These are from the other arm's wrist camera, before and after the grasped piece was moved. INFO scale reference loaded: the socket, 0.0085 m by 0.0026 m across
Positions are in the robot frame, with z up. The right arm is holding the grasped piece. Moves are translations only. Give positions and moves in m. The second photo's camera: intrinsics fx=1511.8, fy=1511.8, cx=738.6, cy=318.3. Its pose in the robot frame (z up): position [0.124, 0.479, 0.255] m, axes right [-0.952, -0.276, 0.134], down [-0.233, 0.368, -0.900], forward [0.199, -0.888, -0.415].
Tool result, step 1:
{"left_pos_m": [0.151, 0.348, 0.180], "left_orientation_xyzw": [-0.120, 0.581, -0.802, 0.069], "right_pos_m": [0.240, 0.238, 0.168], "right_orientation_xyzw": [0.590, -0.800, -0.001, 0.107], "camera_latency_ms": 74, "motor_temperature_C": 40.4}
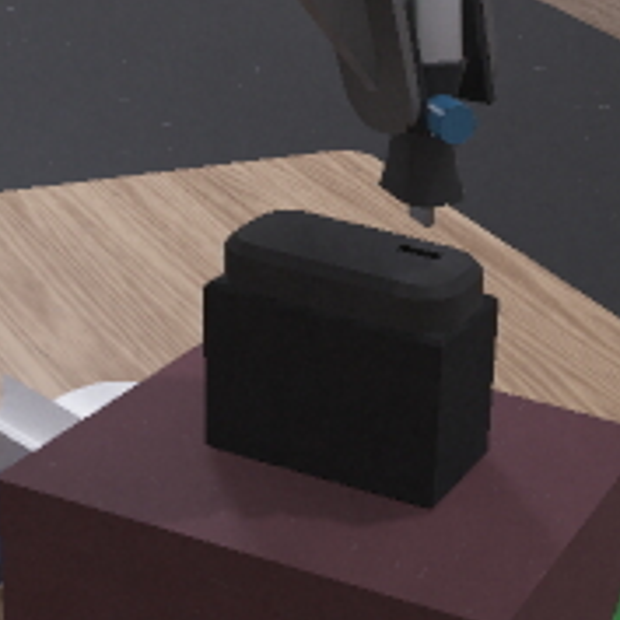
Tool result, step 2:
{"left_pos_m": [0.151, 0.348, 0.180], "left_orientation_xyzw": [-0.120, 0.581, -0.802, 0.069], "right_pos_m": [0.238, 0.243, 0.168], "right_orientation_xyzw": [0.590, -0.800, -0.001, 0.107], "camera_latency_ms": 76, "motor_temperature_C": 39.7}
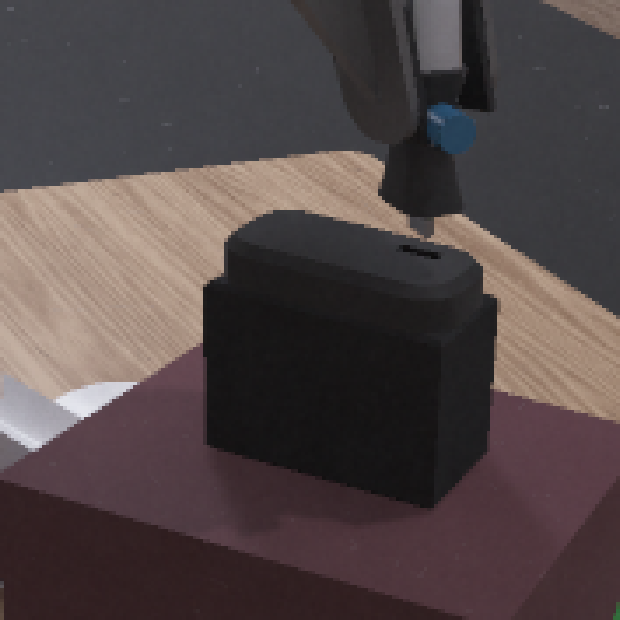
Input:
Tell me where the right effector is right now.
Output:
[0.238, 0.243, 0.168]
